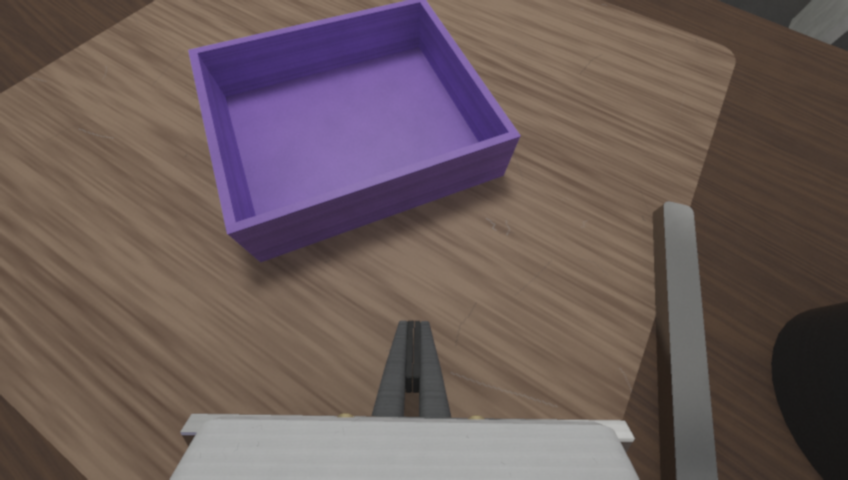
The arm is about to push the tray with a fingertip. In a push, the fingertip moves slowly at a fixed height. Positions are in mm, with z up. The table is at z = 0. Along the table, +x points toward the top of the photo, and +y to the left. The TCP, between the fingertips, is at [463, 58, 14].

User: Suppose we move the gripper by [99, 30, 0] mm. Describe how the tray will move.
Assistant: It slides along with almost no turn.

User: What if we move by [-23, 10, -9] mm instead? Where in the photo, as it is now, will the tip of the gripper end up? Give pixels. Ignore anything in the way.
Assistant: [389, 389]

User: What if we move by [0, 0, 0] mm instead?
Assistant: [413, 328]
